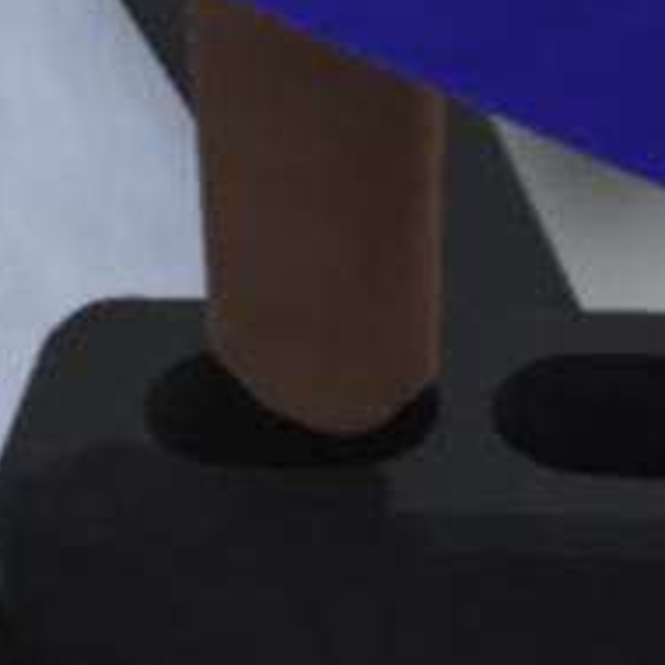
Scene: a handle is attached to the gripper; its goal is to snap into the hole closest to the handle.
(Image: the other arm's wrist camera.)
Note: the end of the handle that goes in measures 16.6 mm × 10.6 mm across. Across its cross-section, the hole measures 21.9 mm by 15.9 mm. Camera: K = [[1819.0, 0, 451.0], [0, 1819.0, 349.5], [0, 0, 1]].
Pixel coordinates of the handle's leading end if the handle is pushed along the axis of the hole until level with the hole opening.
(324, 452)
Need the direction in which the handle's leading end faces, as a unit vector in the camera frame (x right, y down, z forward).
[-0.02, 0.83, 0.56]
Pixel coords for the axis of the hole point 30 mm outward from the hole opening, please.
(279, 20)
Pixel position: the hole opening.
(292, 403)
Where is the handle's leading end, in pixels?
(322, 396)
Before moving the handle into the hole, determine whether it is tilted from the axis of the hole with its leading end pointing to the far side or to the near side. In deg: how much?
far side, 1 deg
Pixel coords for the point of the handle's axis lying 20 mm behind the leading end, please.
(317, 138)
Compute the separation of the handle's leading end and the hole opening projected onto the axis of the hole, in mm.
4.8 mm
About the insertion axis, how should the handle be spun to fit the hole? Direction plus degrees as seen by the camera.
CCW 32°
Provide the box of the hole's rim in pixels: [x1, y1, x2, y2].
[142, 344, 439, 469]
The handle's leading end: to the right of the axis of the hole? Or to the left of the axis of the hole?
right
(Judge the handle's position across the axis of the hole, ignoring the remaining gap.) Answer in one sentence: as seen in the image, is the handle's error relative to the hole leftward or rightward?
Its error is rightward.
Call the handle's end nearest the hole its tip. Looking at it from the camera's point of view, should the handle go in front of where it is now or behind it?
behind
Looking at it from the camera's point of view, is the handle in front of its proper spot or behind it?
front
